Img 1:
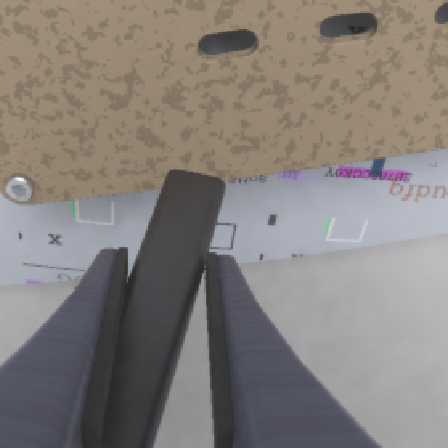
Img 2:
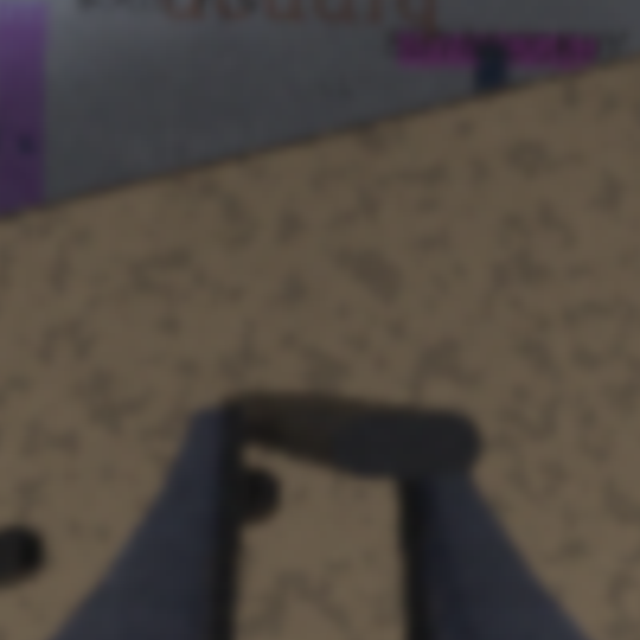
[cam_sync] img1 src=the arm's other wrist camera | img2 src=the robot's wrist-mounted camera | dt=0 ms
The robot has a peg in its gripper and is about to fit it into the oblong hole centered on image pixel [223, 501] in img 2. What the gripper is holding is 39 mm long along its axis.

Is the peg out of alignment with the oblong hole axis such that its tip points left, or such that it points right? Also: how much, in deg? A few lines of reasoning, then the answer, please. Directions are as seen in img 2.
Tip at (271, 416)
30 mm back along its center line: (369, 437)
If it were straight, that would be at (269, 530)
The difference has a component of 100.3 px right
At about 16.82 px/mm, that's 100.3 / 16.82 = 6.0 mm
Its tail end leans asin(6.0 / 30) = 12° that way, so its tip points left
Final answer: left, 12 deg
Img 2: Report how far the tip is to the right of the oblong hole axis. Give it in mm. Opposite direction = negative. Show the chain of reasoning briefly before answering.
Tip at (271, 416), oblong hole at (223, 501)
Gap along the axis ≈ 20.8 mm
Pushed straight in, it lands at (272, 359)
Its miss has a component of 49.2 px right
Scale that way ≈ 12.22 px/mm
Offset = 49.2 / 12.22 = 4.0 mm
Final answer: 4.0
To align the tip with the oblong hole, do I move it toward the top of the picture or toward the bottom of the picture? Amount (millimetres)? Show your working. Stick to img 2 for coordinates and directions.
Tip at (271, 416), oblong hole at (223, 501)
Gap along the axis ≈ 20.8 mm
Pushed straight in, it lands at (272, 359)
Its miss has a component of 142.3 px toward the top of the picture
Scale that way ≈ 12.05 px/mm
Offset = 142.3 / 12.05 = 11.8 mm
Final answer: down, 11.8 mm
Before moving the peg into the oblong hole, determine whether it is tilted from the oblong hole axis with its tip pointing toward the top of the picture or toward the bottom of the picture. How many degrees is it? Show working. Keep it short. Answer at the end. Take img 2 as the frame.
Tip at (271, 416)
30 mm back along its center line: (369, 437)
If it were straight, that would be at (269, 530)
The difference has a component of 88.1 px toward the top of the picture
At about 16.57 px/mm, that's 88.1 / 16.57 = 5.3 mm
Its tail end leans asin(5.3 / 30) = 10° that way, so its tip points toward the bottom of the picture
Final answer: down, 10 deg
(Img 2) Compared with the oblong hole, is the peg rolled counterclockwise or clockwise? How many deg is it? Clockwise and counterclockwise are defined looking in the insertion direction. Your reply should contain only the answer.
clockwise, 14 deg
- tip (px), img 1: (196, 181)
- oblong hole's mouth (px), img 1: (227, 46)
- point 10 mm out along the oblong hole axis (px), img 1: (230, 74)
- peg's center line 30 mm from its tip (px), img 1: (134, 374)
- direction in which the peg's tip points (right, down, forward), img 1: [0.25, -0.68, 0.69]
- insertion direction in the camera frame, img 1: [0.05, -0.56, 0.82]
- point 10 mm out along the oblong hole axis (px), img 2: (220, 535)
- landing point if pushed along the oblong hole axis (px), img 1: (198, 107)
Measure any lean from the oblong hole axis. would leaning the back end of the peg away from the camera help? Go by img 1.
no
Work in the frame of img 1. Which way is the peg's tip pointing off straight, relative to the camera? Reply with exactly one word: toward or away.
toward
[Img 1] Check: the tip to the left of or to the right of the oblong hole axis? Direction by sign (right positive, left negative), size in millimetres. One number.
-5.2
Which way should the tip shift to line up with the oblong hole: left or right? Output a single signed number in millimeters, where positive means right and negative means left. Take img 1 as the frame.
5.2
